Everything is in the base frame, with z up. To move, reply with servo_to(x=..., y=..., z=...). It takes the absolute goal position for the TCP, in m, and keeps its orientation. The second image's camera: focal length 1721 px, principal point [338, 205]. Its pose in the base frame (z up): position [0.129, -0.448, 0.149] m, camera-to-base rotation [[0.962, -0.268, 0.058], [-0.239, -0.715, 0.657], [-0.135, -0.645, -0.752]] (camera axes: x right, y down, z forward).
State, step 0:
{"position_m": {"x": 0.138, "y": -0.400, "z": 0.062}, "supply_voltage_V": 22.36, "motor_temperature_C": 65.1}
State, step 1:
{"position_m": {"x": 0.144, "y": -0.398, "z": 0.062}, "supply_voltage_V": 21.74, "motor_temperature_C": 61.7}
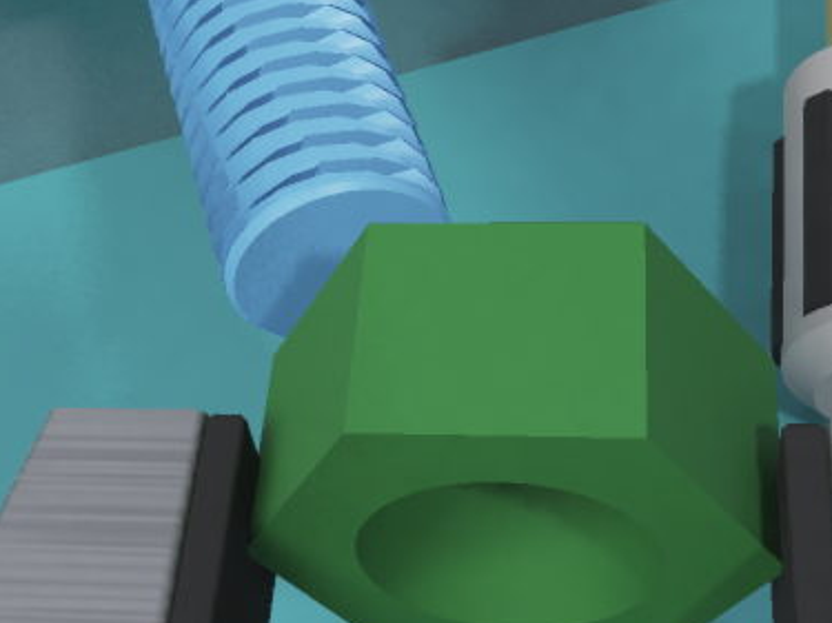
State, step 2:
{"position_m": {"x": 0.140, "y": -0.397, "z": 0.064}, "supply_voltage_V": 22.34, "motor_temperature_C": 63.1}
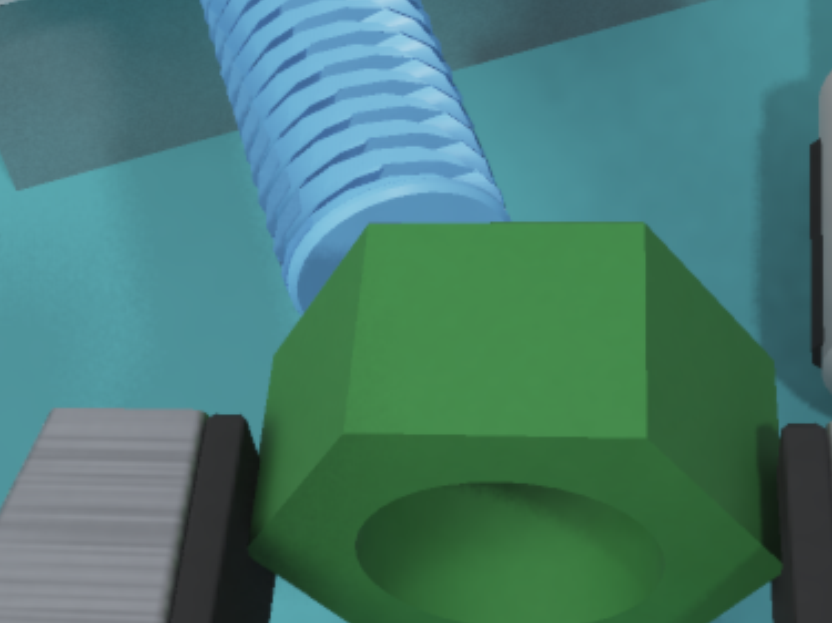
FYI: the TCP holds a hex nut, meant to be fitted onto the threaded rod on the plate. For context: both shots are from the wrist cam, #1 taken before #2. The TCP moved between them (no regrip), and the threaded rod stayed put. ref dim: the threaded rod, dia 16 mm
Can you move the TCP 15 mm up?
servo_to(x=0.140, y=-0.397, z=0.079)
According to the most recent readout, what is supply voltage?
22.34 V
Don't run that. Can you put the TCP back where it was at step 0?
servo_to(x=0.138, y=-0.400, z=0.062)
